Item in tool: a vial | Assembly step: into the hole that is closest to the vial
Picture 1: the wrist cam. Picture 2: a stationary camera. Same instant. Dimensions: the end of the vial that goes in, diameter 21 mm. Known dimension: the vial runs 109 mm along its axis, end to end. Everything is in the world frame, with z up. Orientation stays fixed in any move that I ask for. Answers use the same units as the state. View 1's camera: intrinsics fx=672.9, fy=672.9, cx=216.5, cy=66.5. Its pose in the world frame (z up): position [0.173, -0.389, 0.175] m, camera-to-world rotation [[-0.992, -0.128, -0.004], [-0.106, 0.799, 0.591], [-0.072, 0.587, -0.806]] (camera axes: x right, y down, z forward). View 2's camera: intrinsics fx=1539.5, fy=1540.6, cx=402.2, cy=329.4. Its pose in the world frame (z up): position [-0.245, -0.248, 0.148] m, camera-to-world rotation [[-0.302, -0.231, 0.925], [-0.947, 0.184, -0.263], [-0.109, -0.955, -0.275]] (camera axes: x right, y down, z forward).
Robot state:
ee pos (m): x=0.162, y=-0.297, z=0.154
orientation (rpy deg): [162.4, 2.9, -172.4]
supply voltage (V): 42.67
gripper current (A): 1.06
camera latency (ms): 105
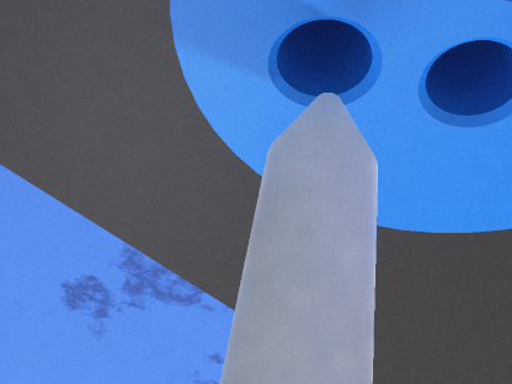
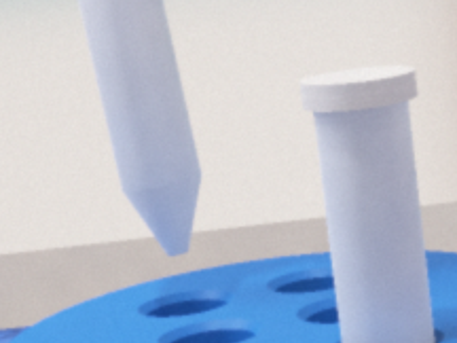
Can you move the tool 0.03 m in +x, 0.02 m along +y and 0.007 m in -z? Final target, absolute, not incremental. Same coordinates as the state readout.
x=0.192, y=-0.277, z=0.147
